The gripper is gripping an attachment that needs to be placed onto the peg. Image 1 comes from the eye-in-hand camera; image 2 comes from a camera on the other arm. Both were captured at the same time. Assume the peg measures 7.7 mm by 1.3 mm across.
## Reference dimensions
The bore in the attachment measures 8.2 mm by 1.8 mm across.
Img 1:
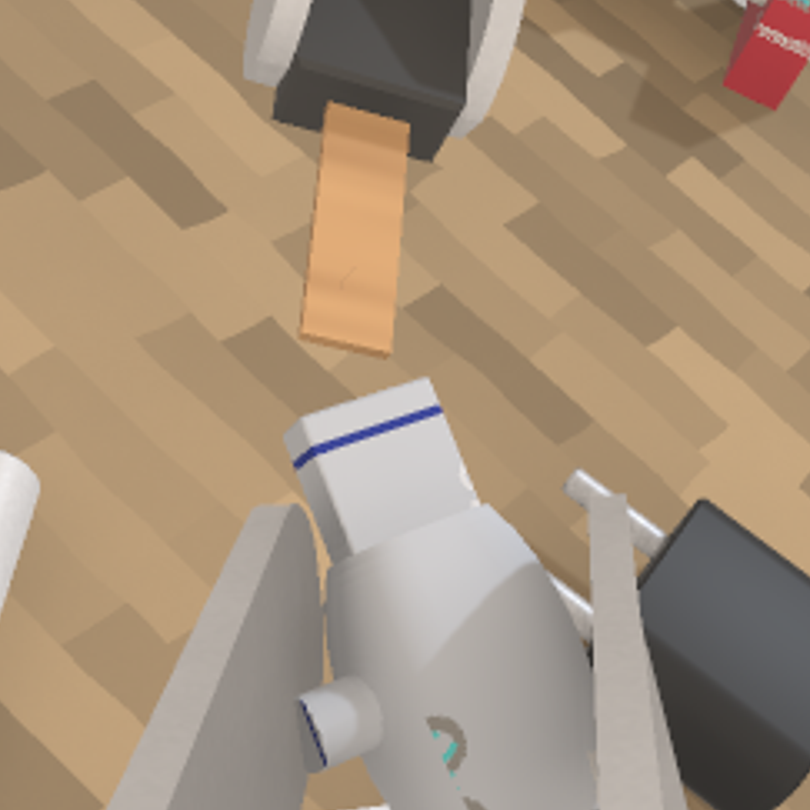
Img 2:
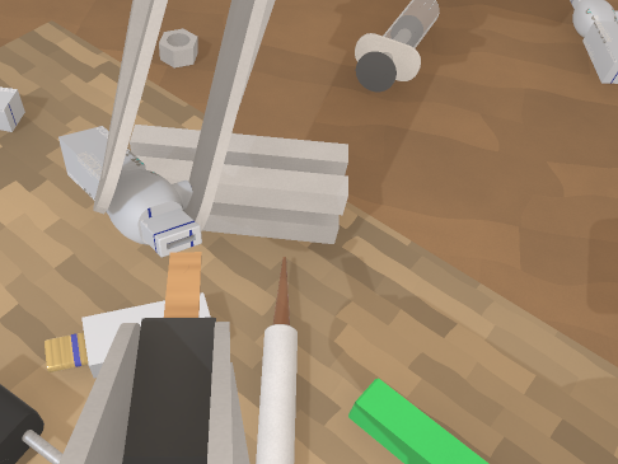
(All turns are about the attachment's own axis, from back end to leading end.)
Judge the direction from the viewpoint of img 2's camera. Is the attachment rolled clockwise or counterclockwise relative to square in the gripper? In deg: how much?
Counterclockwise, 29.4 deg
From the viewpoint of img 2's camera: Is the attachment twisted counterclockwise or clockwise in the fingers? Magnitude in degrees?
Counterclockwise, 29.4 deg
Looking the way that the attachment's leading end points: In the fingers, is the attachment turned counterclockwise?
No
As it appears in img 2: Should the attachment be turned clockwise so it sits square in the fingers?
Yes
